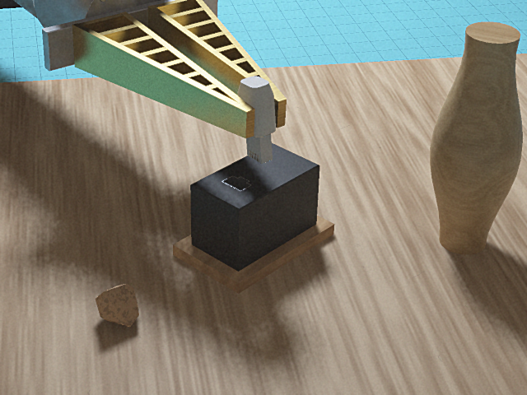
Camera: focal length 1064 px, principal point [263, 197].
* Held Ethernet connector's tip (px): [259, 157]
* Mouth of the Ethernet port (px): [236, 183]
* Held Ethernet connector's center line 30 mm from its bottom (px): [256, 101]
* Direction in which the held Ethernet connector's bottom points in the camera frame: [0.06, 0.87, 0.49]
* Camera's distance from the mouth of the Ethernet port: 51.9 cm
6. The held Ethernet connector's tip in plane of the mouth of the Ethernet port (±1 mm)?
No
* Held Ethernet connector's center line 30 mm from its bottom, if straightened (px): [261, 102]
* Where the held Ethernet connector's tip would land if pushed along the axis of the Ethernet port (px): [259, 182]
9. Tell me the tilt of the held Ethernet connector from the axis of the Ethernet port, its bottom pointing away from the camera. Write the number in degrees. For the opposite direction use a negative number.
-3
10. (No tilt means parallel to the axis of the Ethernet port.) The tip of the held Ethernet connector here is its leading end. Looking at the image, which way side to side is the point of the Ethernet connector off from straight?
Right
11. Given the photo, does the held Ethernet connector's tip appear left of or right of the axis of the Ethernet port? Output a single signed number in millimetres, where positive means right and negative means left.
11
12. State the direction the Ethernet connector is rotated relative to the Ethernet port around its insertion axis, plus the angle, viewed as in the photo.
clockwise, 10°
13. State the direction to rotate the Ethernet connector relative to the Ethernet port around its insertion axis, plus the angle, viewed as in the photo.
counterclockwise, 10°
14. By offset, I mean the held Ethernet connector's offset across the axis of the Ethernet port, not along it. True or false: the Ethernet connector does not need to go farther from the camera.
True
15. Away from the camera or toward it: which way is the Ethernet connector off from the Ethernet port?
away
